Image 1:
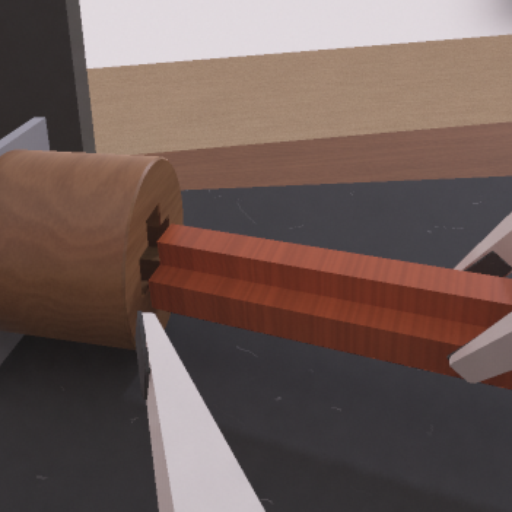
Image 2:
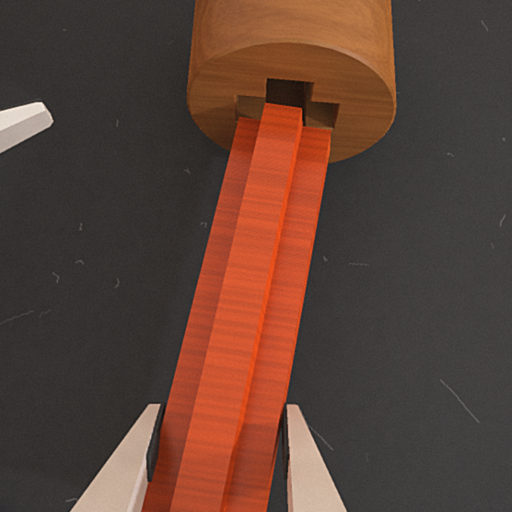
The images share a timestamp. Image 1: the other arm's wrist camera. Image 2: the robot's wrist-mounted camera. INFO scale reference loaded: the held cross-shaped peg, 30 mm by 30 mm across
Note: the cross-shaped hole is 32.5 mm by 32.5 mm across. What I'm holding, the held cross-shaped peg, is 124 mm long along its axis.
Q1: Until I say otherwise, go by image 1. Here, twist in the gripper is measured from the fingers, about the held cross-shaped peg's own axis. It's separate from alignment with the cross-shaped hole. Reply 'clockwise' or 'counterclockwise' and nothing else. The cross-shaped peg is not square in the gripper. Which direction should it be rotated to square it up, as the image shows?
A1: clockwise

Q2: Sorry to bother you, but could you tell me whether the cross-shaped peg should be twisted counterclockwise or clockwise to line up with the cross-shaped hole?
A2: Clockwise

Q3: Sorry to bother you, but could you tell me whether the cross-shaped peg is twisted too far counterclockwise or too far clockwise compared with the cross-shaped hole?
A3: Counterclockwise

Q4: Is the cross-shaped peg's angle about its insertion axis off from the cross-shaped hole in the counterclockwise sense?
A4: Yes.

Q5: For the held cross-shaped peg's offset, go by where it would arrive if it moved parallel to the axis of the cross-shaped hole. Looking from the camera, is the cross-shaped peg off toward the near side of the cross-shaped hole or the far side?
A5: Far side

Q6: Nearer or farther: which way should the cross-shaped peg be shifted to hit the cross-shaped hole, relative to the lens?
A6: Nearer

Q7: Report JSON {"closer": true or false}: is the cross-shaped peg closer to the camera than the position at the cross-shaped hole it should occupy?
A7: {"closer": false}

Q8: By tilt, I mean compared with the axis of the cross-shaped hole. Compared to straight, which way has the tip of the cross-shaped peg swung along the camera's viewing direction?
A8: Away from the camera

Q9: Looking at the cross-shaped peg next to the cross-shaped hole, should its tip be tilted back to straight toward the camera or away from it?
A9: Its tip should be tilted back toward the camera.

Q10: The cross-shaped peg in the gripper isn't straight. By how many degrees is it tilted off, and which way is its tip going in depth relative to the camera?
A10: 8°, tip away from the camera

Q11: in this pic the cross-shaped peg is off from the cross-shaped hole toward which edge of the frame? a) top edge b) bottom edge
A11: b

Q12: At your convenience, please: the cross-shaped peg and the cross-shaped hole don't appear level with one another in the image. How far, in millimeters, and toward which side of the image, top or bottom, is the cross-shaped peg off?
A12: Toward the bottom, 4 mm

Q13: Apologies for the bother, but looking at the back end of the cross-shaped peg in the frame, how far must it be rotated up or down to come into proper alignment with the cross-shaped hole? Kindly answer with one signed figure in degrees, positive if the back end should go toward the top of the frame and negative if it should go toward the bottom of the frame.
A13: +5°

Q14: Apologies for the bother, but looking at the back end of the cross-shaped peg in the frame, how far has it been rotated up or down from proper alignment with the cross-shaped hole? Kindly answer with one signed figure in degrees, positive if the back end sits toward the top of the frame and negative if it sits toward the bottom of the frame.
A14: -5°
